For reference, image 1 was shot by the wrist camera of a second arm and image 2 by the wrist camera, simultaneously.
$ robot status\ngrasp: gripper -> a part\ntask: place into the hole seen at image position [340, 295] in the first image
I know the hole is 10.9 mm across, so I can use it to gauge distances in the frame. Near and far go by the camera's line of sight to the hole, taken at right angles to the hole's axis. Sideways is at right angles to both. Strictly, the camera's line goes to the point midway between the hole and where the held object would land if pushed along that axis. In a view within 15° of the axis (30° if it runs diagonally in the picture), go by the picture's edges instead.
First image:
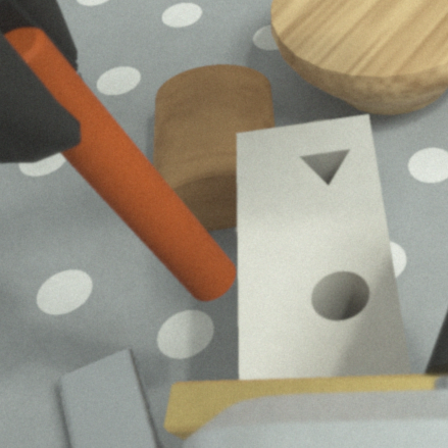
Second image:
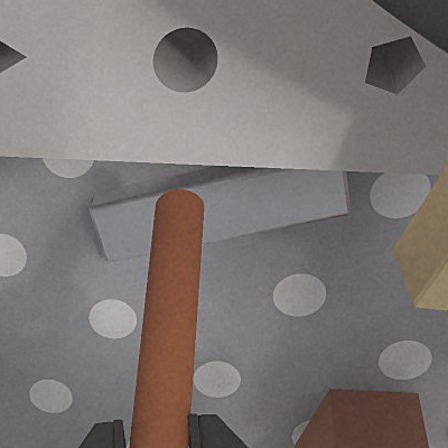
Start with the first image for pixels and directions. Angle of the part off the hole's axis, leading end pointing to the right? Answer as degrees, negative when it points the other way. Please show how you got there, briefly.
Leading end at (214, 281)
30 mm back along its center line: (125, 179)
If it were straight, that would be at (175, 164)
The difference has a component of 52.6 px to the left
At about 7.04 px/mm, that's 52.6 / 7.04 = 7.5 mm
Its back end leans asin(7.5 / 30) = 14° that way, so its leading end points to the right
Answer: 14
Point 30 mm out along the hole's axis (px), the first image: (321, 189)
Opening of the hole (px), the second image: (185, 60)
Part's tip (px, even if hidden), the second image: (179, 205)
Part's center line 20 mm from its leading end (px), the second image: (172, 290)
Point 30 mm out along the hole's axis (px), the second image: (172, 136)
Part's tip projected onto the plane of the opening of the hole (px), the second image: (184, 173)
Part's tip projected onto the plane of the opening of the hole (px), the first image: (227, 320)
